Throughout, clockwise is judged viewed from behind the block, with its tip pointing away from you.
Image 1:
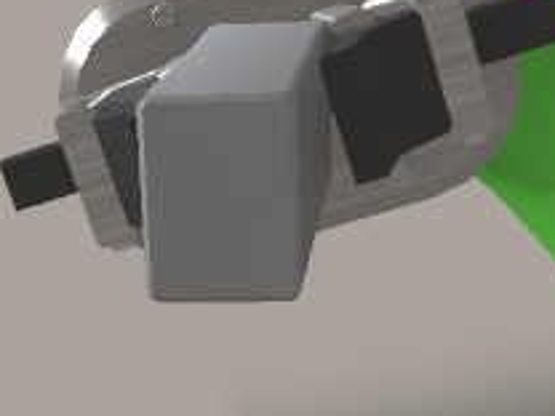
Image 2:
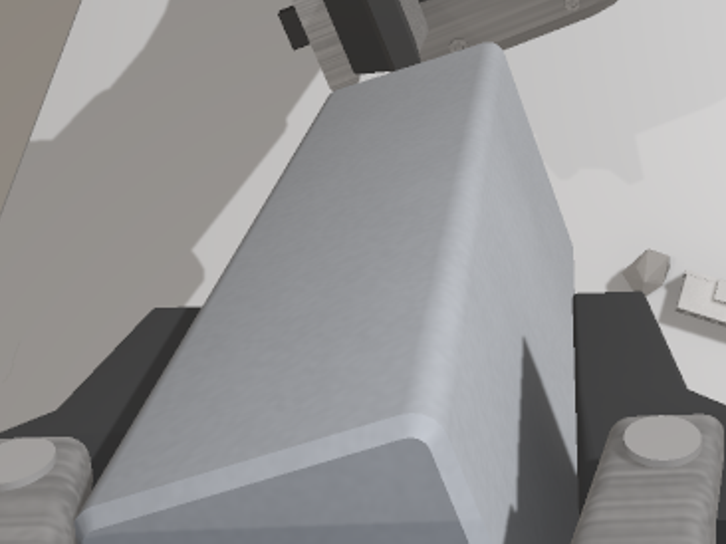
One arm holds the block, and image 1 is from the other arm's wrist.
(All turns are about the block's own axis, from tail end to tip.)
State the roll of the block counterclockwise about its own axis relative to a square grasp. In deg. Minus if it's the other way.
+16
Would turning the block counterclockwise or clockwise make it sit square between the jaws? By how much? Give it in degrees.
Clockwise, 16°
